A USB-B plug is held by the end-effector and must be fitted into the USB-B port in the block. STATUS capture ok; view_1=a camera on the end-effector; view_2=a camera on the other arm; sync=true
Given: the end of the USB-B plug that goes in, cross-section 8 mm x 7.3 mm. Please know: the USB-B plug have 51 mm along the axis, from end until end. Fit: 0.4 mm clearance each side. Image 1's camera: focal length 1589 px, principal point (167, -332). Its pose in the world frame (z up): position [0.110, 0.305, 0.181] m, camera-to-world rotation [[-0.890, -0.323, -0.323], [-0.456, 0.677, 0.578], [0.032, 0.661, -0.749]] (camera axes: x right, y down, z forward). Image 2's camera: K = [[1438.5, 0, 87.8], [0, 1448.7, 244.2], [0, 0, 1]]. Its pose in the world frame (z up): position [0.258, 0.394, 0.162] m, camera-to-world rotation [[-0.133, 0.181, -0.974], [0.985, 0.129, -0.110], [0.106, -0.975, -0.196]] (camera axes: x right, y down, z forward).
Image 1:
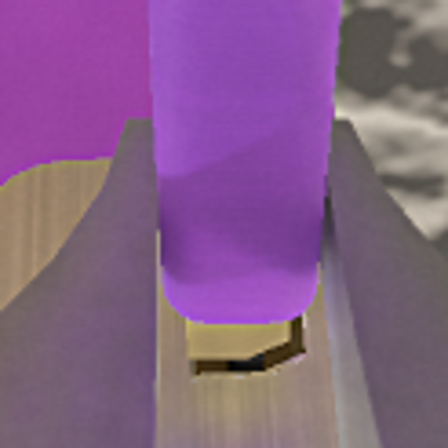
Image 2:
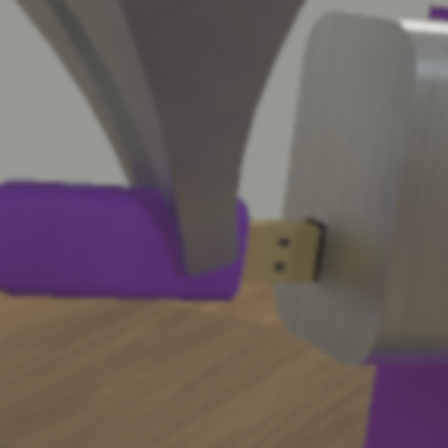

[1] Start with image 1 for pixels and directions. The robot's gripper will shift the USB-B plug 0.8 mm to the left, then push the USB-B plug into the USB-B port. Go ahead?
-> Not yet. That move goes the wrong way. Move the USB-B plug 0.8 mm to the right. Then guide it straight in.
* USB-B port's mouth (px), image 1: (247, 313)
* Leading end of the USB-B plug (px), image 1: (236, 305)
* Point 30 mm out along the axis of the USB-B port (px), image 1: (258, 77)
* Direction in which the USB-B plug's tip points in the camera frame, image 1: [0.02, 0.74, 0.67]
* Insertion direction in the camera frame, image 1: [0.01, 0.75, 0.66]
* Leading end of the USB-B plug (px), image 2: (304, 249)
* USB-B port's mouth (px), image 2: (308, 247)
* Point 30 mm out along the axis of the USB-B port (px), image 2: (116, 241)
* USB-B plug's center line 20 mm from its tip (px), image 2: (178, 244)
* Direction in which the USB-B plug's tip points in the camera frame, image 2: [0.93, 0.04, 0.37]
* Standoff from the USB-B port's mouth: 1.1 mm
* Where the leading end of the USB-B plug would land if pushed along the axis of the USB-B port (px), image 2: (311, 249)
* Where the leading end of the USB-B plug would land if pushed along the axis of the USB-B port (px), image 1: (236, 312)
